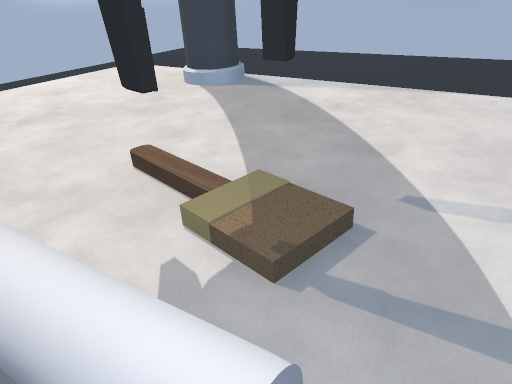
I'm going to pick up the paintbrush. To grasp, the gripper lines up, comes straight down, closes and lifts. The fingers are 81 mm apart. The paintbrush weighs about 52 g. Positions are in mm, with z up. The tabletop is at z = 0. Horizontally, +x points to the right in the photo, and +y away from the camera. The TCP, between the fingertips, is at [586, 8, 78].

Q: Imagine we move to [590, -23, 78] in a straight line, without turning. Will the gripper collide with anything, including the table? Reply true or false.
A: false
